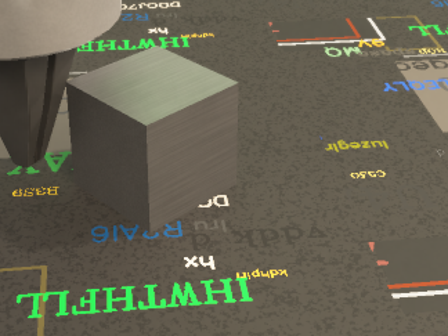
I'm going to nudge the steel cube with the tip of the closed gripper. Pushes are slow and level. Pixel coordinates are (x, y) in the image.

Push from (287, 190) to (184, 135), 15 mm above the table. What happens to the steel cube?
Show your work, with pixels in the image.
In the image, it goes mostly left.
The center of mass is at (153, 134). Projected to the push's height, it's at (154, 146).
The push's line passes above the center of mass.
Pushing left, above the center of mass, turns it counterclockwise.
Answer: It slides, and turns counterclockwise by about 30° (seen from above).
